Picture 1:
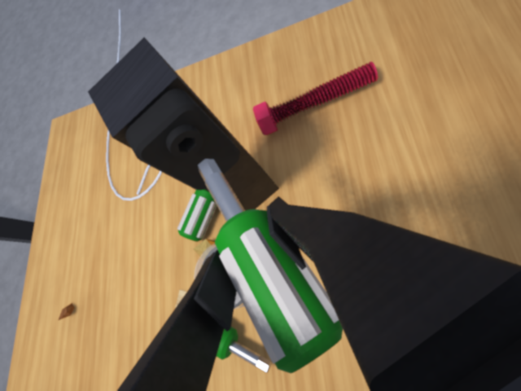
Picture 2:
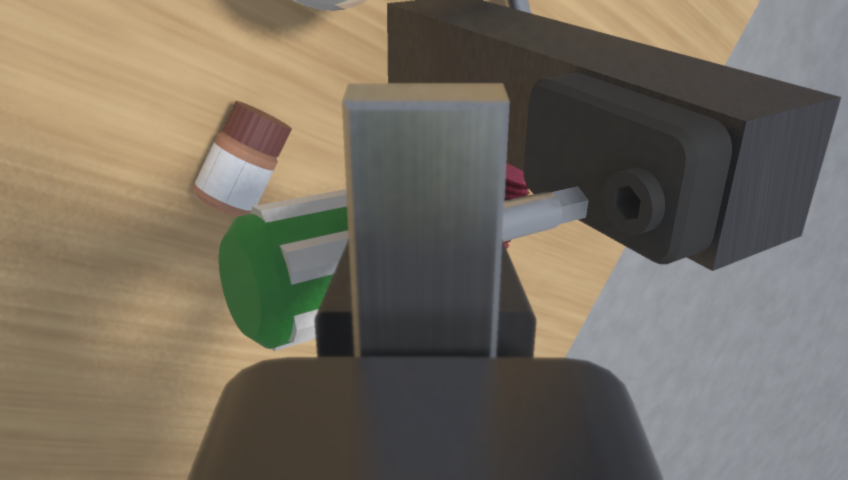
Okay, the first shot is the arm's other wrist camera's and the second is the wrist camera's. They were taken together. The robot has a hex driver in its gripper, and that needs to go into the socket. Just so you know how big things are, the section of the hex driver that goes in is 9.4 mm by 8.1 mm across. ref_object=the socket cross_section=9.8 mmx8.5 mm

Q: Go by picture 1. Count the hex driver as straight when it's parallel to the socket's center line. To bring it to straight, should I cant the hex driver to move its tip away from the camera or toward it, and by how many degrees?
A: Tip toward the camera, 2°
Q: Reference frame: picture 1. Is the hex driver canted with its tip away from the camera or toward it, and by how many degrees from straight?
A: Tip away from the camera, 2°
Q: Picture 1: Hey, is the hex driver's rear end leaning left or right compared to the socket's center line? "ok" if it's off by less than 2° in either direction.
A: Left
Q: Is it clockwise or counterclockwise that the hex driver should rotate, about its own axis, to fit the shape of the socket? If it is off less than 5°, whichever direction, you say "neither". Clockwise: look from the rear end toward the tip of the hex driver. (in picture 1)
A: neither
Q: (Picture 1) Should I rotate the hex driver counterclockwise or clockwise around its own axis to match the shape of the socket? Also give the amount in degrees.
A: Clockwise, 2°
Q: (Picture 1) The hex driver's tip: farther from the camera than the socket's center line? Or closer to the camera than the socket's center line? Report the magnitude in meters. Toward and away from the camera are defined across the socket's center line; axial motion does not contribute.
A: Farther, 0.0069 m
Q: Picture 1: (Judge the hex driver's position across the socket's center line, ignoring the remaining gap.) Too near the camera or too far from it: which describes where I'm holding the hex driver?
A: Too far from it.
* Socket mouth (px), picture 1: [187, 145]
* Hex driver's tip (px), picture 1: [205, 164]
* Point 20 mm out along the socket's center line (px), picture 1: [207, 173]
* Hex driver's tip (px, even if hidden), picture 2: [576, 203]
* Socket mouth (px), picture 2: [626, 203]
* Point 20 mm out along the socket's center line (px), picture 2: [567, 221]
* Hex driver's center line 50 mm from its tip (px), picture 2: [415, 242]
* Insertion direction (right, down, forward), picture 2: [0.85, -0.24, 0.47]
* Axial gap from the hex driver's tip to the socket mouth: 0.0103 m
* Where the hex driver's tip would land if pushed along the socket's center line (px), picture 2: [606, 194]
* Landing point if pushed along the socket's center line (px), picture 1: [195, 150]
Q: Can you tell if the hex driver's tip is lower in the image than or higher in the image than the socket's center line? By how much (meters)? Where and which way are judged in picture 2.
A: Higher, 0.0037 m
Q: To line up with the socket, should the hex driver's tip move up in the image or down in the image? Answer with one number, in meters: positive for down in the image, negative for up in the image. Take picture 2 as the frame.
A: +0.0037
